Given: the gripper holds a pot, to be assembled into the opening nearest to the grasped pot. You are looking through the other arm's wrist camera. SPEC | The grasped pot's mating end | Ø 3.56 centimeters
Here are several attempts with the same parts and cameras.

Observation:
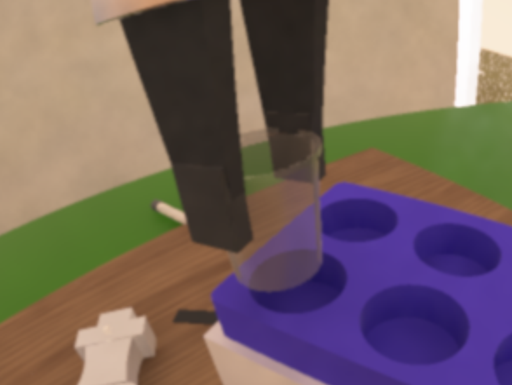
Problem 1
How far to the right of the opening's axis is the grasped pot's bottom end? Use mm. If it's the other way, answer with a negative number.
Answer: -6.8

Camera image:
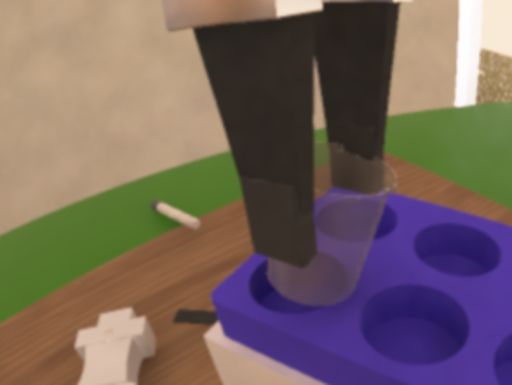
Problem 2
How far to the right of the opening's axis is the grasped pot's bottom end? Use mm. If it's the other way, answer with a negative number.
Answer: +6.1

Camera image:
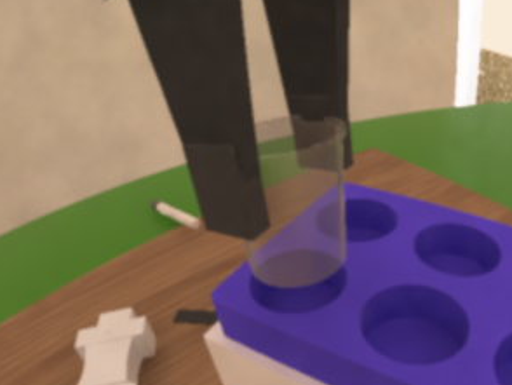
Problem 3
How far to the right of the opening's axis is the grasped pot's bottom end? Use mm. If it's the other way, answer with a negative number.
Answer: +1.3

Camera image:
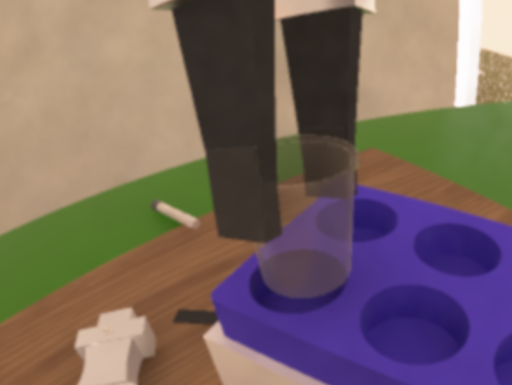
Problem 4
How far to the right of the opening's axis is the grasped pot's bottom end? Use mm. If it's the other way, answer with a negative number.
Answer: +4.1

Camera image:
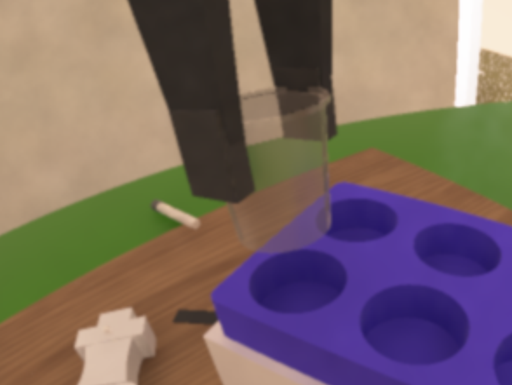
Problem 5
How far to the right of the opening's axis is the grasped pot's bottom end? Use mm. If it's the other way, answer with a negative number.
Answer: -2.5

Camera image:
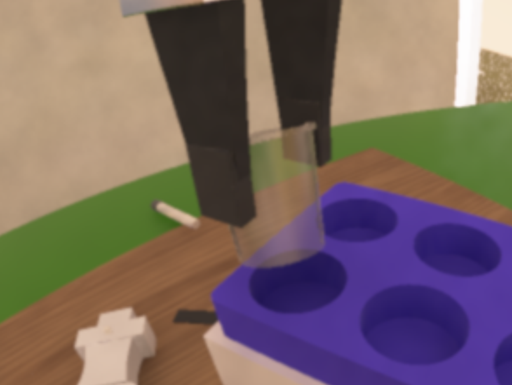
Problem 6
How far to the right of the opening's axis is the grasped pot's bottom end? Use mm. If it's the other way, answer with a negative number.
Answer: -4.7

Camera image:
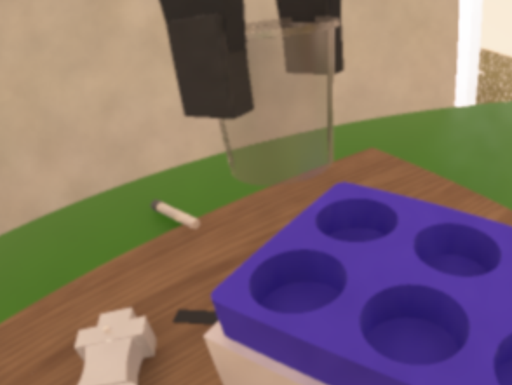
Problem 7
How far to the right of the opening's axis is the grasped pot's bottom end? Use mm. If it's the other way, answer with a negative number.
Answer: 0.0
